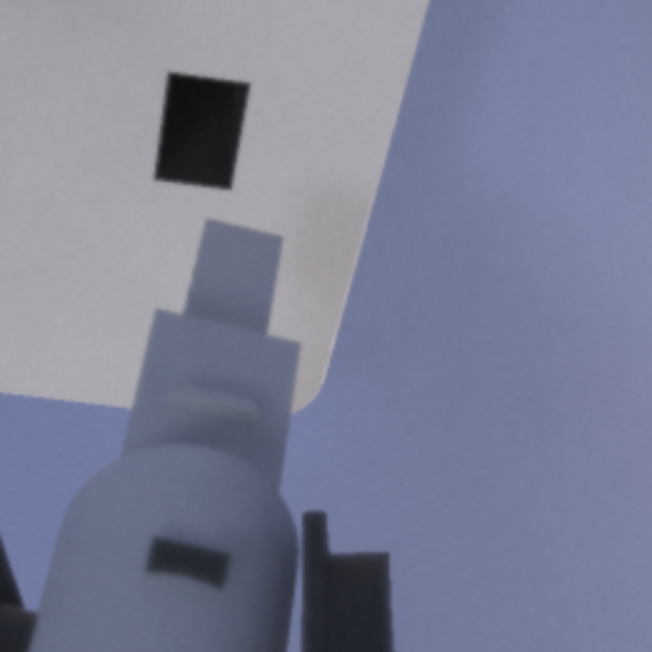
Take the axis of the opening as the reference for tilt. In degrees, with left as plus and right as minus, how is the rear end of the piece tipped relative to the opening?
+5.4°

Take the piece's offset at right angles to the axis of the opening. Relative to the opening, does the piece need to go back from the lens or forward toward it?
Back from the lens, 2.2 mm.

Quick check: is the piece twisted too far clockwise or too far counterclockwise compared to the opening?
clockwise

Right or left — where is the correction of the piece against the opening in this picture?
Left

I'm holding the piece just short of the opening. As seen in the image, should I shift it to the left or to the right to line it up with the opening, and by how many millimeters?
To the left, 4.2 mm
